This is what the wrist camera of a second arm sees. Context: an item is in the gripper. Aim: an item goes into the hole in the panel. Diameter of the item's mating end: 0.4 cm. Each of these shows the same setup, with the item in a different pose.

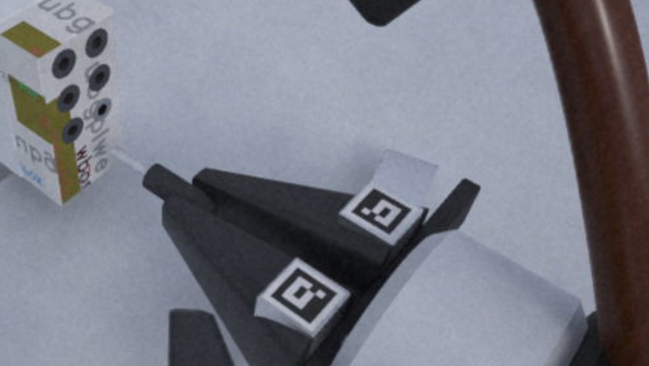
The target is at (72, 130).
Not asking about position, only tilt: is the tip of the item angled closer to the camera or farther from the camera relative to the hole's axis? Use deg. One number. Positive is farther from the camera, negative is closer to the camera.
-2

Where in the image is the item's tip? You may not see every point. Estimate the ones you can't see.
(112, 150)

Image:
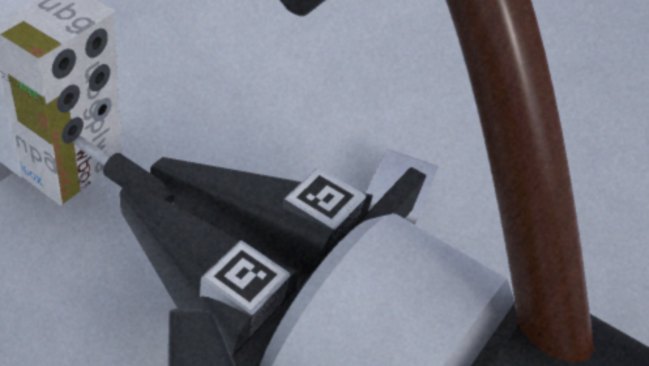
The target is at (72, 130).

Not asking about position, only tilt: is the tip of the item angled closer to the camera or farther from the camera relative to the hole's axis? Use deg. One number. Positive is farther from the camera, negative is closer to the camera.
0

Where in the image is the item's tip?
(77, 140)

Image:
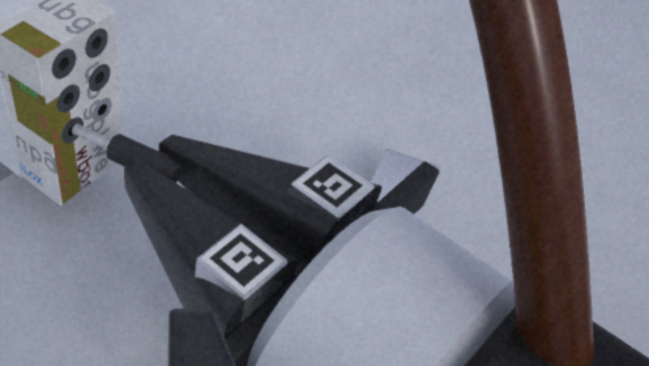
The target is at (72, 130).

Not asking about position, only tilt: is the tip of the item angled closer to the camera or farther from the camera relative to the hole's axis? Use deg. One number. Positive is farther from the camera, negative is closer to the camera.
-1

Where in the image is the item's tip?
(74, 128)

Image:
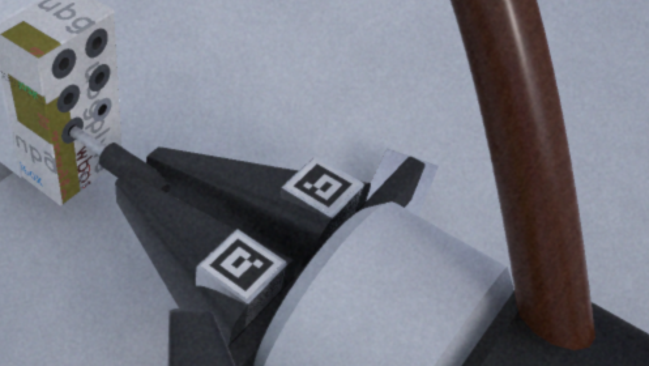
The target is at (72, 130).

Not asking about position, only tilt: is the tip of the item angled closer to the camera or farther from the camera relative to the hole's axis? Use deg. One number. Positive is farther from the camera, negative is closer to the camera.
0

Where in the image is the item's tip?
(72, 130)

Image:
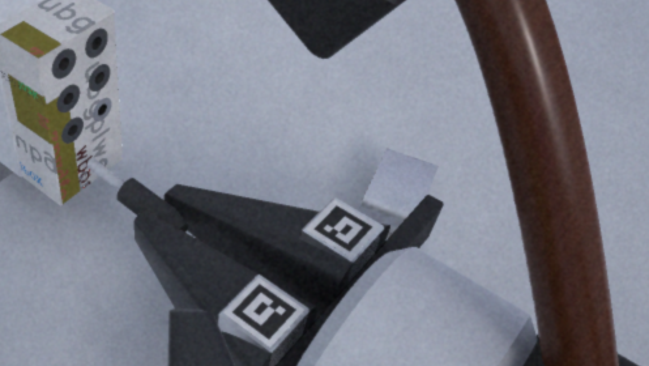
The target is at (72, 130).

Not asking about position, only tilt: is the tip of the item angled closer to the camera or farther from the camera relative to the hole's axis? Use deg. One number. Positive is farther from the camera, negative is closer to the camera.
-2

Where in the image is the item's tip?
(89, 162)

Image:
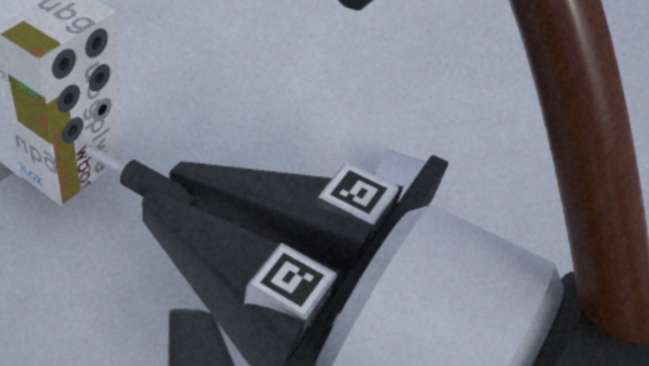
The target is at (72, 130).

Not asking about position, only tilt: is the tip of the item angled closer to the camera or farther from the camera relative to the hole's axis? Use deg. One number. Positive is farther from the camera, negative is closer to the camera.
-3

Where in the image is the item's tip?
(88, 149)

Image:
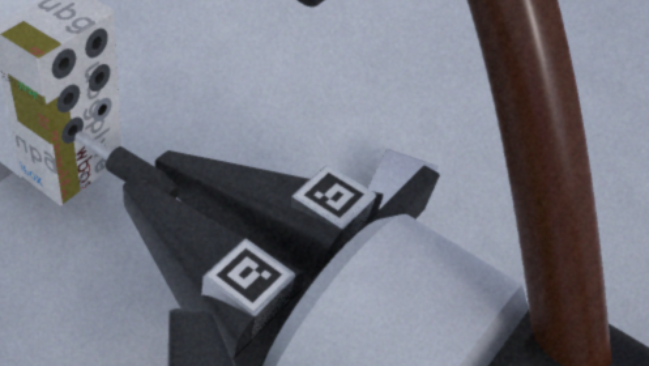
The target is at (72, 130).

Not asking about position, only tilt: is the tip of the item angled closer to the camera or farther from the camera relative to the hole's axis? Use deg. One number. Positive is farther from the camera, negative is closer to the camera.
0

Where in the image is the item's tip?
(77, 135)

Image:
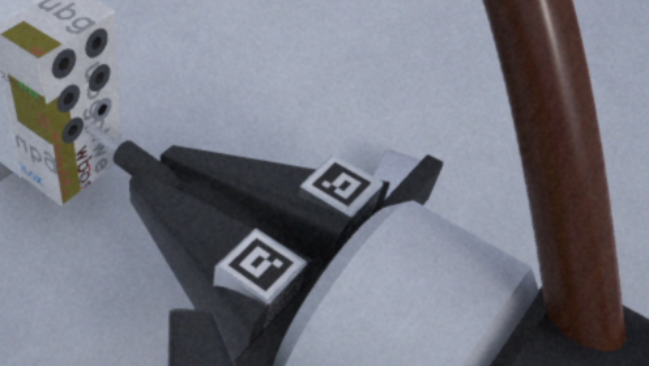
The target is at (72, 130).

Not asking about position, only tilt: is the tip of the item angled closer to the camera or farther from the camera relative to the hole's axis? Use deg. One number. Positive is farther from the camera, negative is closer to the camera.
+2

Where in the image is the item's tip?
(88, 127)
